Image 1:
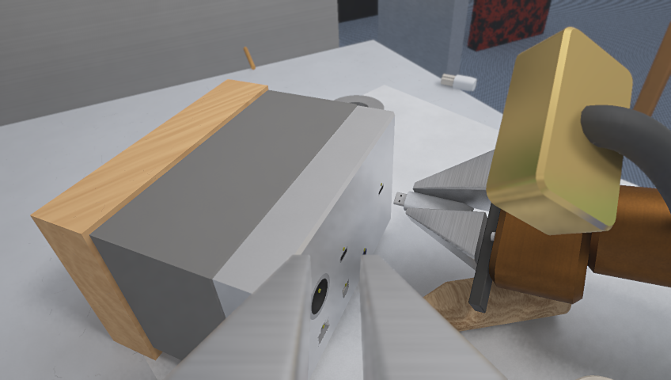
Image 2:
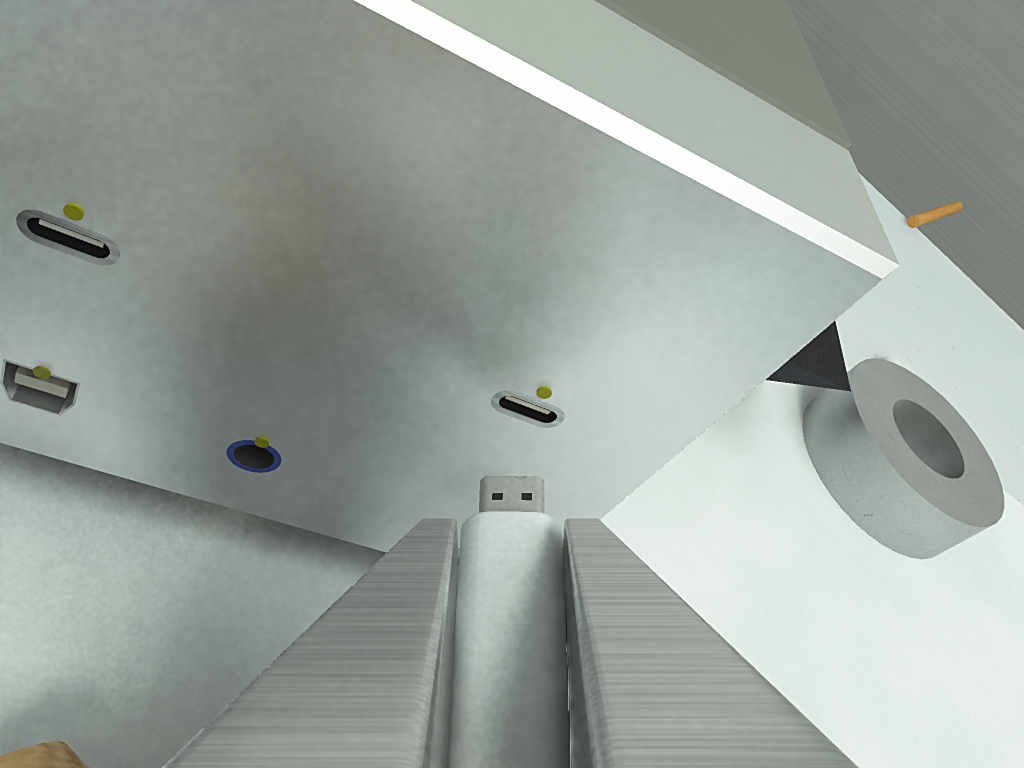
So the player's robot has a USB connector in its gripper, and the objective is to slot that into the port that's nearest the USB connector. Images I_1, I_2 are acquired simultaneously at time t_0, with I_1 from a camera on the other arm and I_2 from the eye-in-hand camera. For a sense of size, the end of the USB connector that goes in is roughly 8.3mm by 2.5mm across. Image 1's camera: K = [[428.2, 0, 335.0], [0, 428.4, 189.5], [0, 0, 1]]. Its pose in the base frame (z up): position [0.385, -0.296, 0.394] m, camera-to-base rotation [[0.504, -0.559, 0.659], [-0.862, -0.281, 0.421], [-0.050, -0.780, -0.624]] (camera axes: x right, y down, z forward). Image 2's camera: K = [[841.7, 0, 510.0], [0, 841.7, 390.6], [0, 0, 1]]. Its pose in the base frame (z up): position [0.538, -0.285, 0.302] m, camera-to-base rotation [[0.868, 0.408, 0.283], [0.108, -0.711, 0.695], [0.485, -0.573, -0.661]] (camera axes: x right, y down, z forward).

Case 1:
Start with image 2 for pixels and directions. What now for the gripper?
Twist the USB connector 29 degrees clockwise, as seen from its back end. Shift the USB connector 2.0 mm right and 3.1 mm closer to the camera. Then guide it straight in.
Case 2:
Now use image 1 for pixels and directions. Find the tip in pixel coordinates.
(395, 198)
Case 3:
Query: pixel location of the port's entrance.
(381, 189)
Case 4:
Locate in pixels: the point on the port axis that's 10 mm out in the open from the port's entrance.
(396, 193)
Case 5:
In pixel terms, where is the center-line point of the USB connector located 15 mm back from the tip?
(419, 203)
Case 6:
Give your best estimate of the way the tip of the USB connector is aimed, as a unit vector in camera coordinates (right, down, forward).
[-0.91, -0.22, 0.35]
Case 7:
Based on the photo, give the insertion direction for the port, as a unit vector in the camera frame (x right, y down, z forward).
[-0.91, -0.22, 0.35]
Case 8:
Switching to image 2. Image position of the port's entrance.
(528, 409)
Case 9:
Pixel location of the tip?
(512, 480)
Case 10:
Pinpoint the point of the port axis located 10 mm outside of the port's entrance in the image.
(527, 470)
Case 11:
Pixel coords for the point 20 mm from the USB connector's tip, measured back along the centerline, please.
(510, 625)
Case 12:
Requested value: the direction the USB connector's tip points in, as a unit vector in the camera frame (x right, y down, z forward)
[0.01, -0.75, 0.66]
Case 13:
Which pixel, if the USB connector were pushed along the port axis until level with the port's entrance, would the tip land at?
(513, 424)
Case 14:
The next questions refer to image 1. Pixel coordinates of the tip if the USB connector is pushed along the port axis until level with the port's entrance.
(380, 194)
